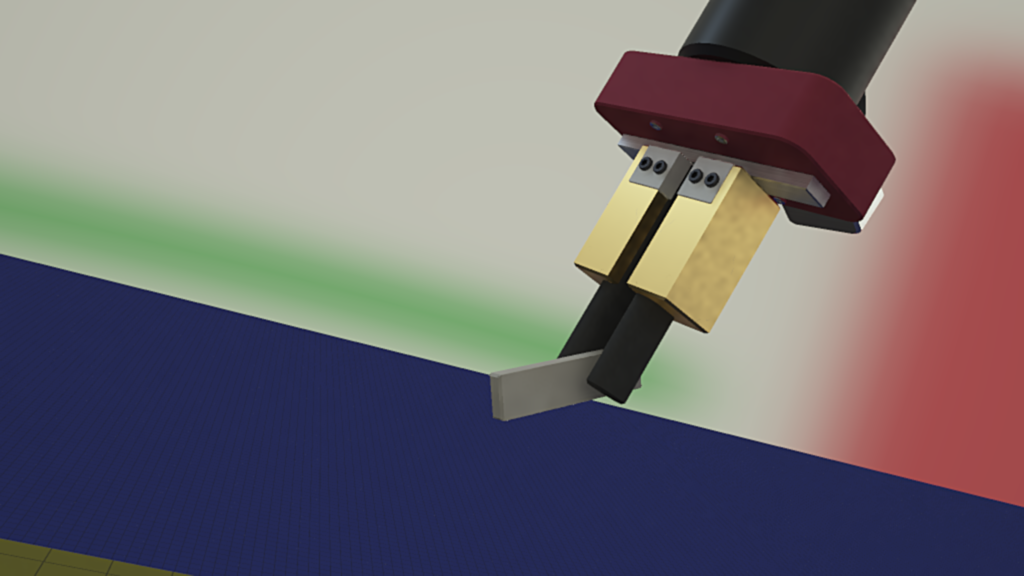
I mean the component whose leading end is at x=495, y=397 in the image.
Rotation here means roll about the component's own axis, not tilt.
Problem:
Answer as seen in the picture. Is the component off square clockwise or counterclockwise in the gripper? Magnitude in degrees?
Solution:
counterclockwise, 11°
